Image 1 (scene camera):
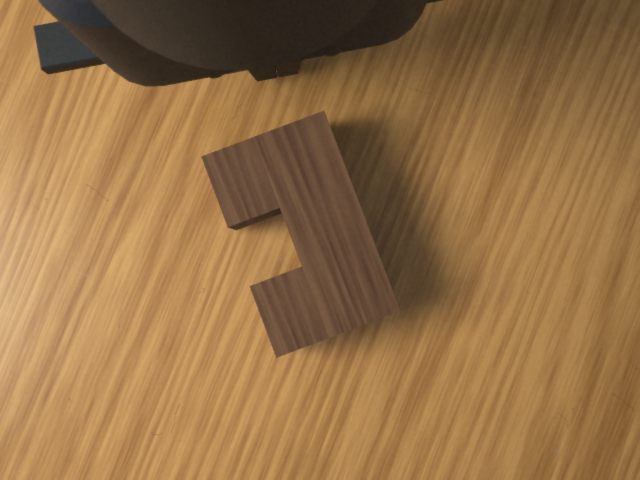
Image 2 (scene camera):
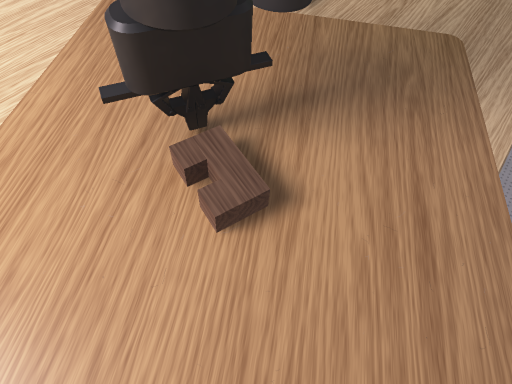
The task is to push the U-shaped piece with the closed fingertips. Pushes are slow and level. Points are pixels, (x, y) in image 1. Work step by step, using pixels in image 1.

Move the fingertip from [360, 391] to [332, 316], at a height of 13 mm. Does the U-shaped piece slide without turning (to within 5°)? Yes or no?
Center of mass: [306, 232]
Looking along the push, its line passes 2 mm left of the center of mass.
That leaves almost no lever to turn it.
Answer: Yes
